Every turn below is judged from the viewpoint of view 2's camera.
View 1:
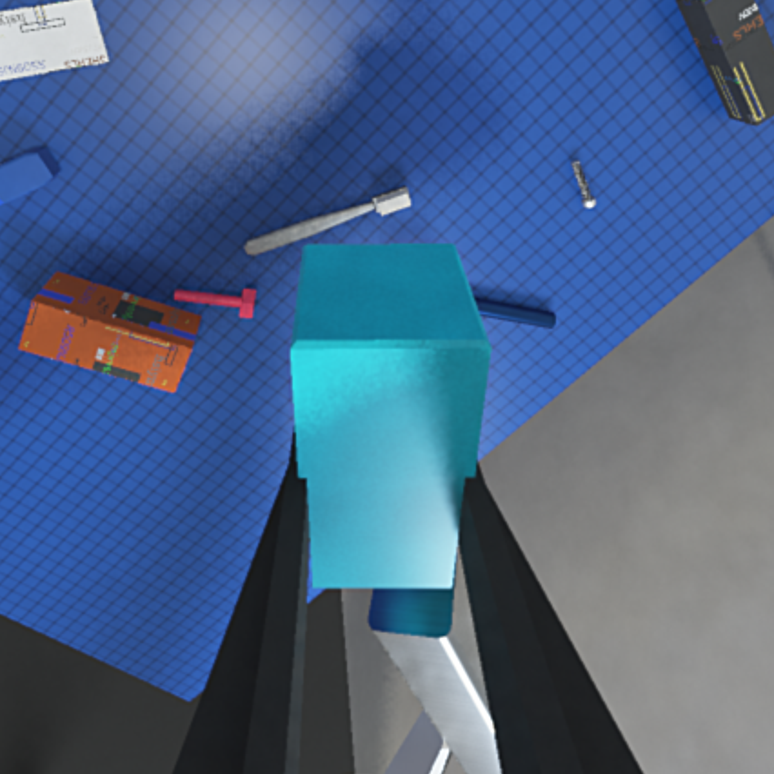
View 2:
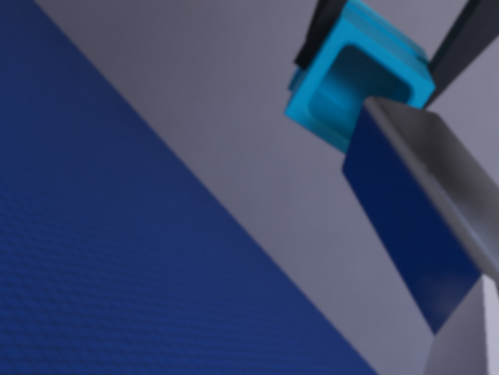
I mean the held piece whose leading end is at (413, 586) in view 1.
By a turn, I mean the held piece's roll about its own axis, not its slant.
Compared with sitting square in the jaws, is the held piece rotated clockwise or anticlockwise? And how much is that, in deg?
anticlockwise, 15 degrees
